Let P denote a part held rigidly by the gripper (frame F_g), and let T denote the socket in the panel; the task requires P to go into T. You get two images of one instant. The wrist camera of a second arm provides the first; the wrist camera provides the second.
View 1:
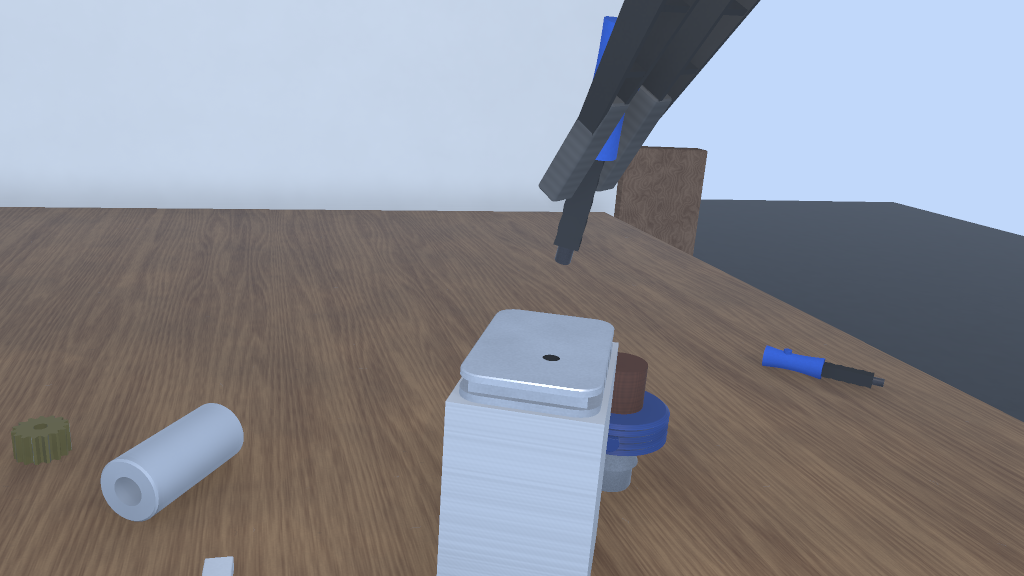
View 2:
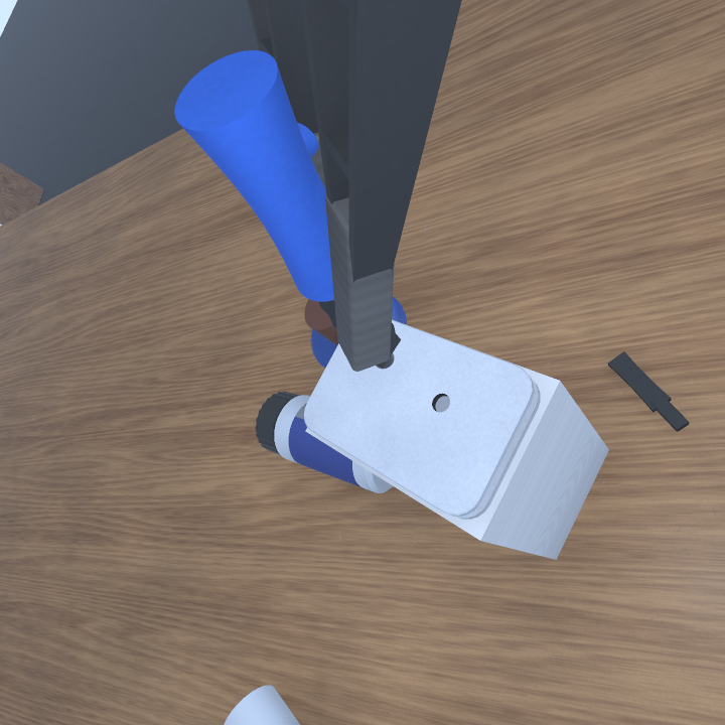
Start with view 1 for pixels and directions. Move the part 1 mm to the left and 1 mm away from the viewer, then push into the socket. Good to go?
No. That move goes the wrong way. Tilt the part's rear end 9 degrees to the left and 11 degrees away from the viewer, pivoting on its tip. Move the part 1 mm to the left and 1 mm toward the viewer. Then guide it straight in.

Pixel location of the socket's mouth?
[551, 357]

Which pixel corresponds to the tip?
[562, 261]

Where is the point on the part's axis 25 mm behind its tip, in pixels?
[584, 181]

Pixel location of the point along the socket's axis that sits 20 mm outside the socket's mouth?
[557, 293]

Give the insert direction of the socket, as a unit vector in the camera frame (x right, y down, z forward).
[-0.07, 0.96, 0.28]

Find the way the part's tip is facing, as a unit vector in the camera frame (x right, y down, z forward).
[-0.22, 0.86, 0.46]

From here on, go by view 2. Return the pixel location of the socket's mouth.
[441, 402]

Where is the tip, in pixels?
[384, 359]

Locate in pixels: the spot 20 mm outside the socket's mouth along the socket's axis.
[406, 377]

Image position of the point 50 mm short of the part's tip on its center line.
[289, 198]

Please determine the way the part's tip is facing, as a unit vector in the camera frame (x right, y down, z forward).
[0.30, 0.45, 0.84]

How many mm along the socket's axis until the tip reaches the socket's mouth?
30 mm

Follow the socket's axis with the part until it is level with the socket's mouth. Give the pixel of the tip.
[439, 399]

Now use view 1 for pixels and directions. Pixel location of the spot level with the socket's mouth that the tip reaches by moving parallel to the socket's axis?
[553, 357]

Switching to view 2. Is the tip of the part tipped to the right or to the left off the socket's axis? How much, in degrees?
left, 14 degrees
